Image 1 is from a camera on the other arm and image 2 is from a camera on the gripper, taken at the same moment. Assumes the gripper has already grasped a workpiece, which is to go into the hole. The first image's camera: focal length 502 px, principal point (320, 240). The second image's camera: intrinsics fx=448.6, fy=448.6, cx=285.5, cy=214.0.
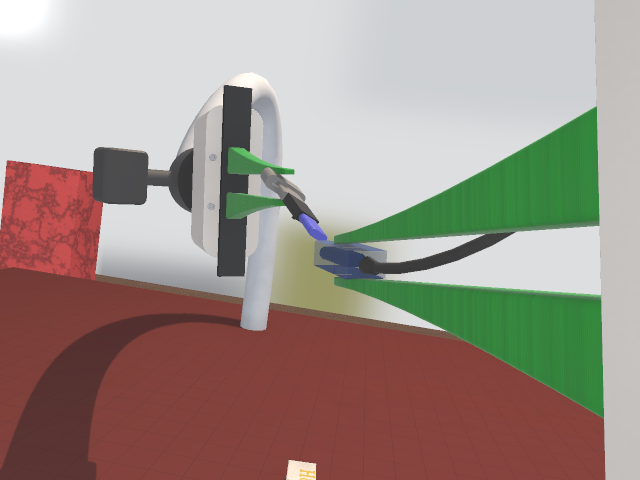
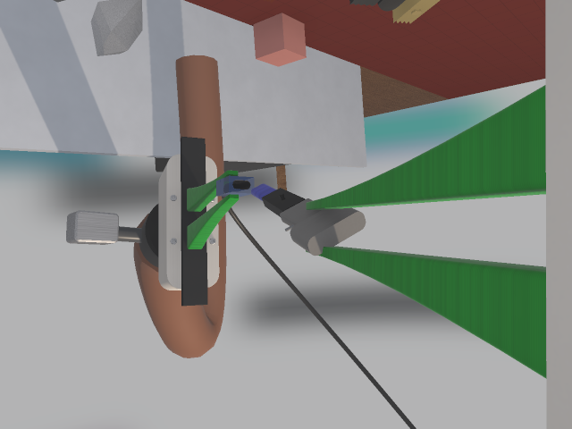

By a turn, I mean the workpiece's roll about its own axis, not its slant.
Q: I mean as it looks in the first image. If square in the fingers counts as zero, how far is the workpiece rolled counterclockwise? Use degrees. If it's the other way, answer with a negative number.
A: -30
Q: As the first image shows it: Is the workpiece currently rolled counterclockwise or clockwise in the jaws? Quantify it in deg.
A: Clockwise, 30 deg
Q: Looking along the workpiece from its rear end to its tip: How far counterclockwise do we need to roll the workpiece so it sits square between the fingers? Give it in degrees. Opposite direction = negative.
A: -30
